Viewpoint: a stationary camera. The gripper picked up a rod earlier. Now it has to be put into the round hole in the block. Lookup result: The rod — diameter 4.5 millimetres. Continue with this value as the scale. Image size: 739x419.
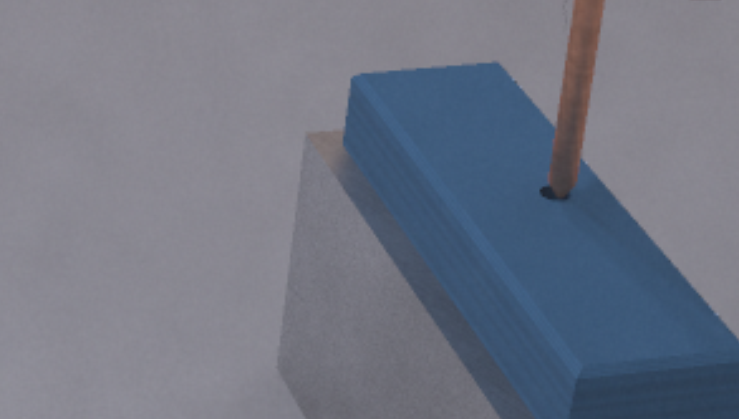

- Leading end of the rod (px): (560, 195)
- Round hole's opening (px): (555, 193)
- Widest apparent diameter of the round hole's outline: 32 px
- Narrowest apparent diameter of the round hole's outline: 15 px
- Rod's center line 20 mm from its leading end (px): (576, 85)
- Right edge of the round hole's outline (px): (571, 195)
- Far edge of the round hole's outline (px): (556, 185)
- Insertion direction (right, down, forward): [-0.01, 0.83, 0.56]
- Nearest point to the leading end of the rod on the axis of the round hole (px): (555, 192)
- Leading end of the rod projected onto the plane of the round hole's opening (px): (560, 196)
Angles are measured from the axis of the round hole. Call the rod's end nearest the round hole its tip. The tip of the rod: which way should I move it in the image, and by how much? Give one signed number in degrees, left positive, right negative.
2°
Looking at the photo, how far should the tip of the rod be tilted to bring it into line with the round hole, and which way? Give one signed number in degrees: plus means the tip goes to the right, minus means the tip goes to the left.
-2°
